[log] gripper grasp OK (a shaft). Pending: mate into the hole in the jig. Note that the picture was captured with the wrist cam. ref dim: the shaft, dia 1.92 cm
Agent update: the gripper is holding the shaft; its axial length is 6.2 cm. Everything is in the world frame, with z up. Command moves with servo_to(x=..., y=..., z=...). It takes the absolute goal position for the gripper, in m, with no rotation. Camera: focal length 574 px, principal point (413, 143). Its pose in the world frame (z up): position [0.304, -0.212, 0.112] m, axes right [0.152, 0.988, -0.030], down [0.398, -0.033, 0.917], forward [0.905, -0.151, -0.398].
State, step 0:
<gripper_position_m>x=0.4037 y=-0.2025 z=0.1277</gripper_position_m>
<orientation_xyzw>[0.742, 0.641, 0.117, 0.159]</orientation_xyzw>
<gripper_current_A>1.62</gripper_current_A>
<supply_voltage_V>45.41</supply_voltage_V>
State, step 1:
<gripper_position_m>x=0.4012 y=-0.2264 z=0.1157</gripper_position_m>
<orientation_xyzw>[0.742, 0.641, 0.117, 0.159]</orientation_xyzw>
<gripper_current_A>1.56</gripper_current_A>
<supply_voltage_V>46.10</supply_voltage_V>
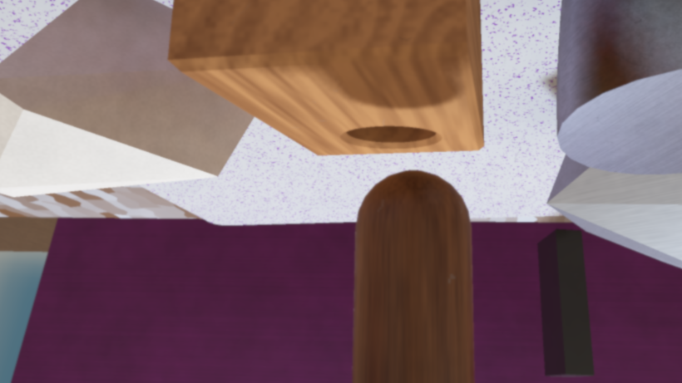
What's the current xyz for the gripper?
x=0.4012 y=-0.2264 z=0.1157
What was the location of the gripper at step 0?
x=0.4037 y=-0.2025 z=0.1277
